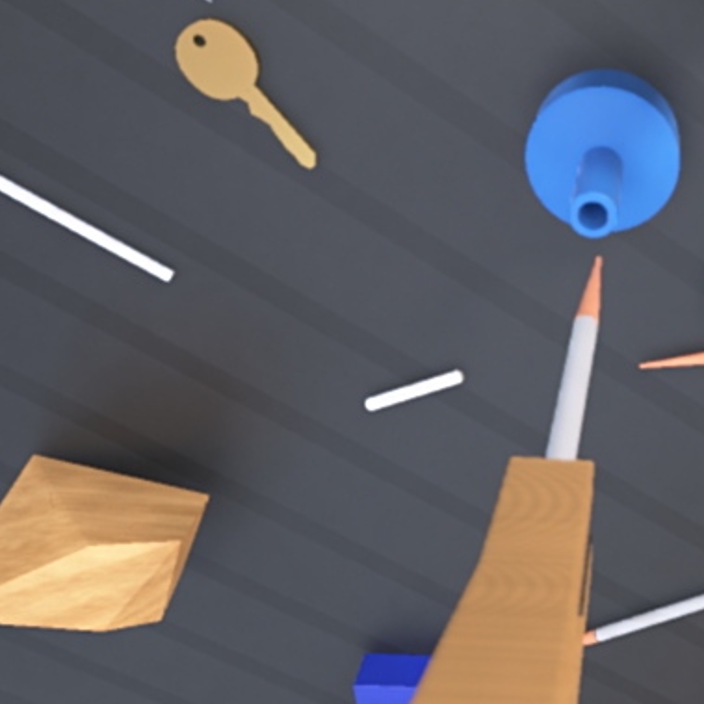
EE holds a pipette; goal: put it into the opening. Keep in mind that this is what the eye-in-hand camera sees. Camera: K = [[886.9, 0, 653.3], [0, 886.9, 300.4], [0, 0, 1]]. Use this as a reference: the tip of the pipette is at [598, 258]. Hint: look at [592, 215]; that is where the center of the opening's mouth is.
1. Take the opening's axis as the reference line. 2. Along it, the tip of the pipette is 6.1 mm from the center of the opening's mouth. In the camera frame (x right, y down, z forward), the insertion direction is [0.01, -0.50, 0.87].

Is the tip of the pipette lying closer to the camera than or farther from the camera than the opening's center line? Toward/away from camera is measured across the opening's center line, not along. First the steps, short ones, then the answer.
Tip at [598, 258], opening at [592, 215]
Gap along the axis ≈ 6.1 mm
Pushed straight in, it lands at [600, 248]
Its miss has a component of 30.6 px farther from the camera
Scale that way ≈ 3.27 px/mm
Offset = 30.6 / 3.27 = 9.4 mm
Final answer: farther
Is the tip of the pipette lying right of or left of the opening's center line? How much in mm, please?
3.4 mm right
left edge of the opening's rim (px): [577, 213]
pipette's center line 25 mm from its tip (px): [590, 302]
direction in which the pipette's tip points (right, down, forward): [0.03, -0.48, 0.87]
